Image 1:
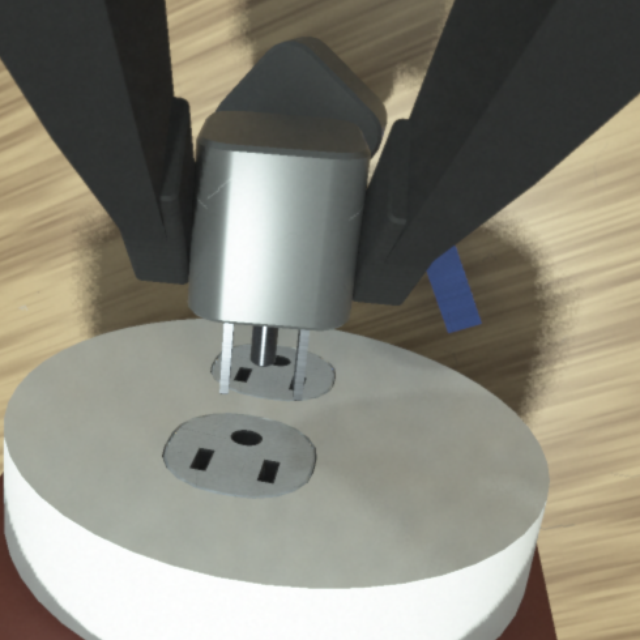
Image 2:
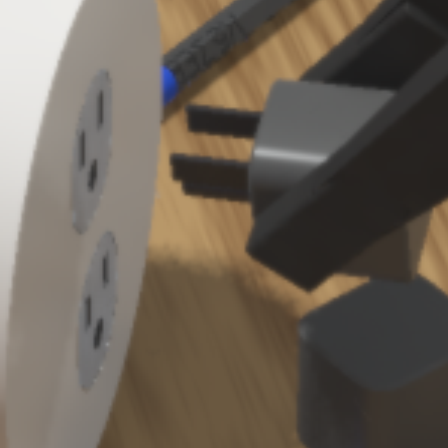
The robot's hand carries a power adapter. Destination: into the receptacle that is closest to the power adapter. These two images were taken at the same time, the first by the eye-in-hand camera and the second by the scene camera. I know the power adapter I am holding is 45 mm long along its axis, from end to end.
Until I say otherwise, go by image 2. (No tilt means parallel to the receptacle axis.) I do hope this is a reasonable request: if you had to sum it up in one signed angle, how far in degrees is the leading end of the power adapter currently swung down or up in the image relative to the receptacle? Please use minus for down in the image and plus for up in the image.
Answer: -2°
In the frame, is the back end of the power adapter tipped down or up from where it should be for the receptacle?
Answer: up
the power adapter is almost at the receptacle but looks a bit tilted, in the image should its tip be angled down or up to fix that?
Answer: its tip should be angled up.
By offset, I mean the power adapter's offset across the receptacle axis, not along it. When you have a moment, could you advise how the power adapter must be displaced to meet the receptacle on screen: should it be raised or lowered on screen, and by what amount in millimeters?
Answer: Lowered, 1 mm
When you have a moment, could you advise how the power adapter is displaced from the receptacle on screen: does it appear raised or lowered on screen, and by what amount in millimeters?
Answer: Raised, 1 mm
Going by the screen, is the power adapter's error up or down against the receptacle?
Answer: The error is up on the screen.
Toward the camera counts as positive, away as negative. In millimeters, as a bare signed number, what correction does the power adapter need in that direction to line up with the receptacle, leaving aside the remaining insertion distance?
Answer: -5
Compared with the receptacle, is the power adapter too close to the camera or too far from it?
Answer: Too close
